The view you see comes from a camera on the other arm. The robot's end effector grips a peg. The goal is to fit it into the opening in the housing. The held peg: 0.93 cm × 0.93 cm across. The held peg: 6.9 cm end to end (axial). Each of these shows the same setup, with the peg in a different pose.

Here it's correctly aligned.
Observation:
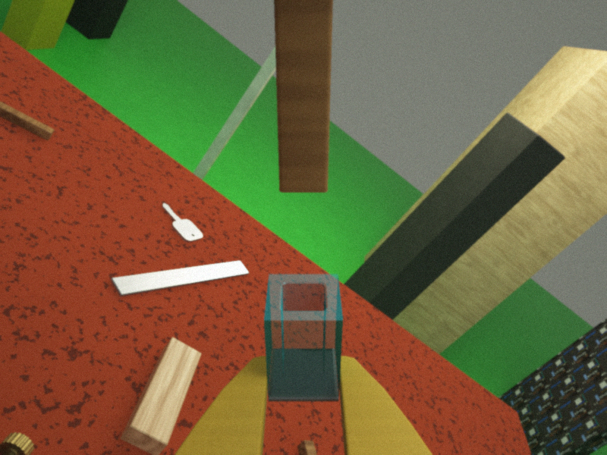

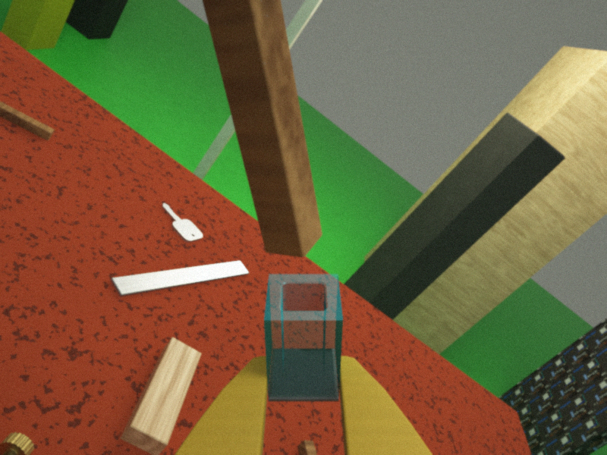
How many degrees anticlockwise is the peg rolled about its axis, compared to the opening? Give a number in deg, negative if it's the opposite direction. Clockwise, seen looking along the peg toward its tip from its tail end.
-27
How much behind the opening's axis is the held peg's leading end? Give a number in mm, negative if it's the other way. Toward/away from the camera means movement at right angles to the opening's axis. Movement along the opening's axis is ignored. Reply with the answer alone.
-2.2
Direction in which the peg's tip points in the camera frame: [0.17, 0.86, 0.49]
